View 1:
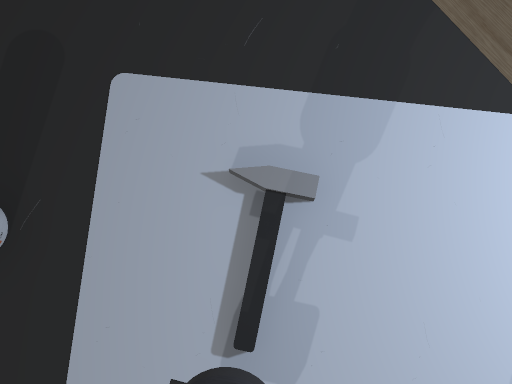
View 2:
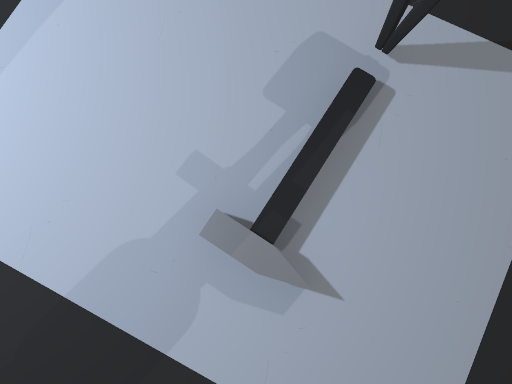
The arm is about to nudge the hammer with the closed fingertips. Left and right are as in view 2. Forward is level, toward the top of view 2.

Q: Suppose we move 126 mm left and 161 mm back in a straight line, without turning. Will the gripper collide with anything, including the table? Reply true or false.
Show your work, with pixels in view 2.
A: Path of the gripper's tip: (384, 45) to (219, 256)
Height above the table: 11 mm to 11 mm
After 25 mm, a finger hits the hammer at (370, 74).
Answer: true
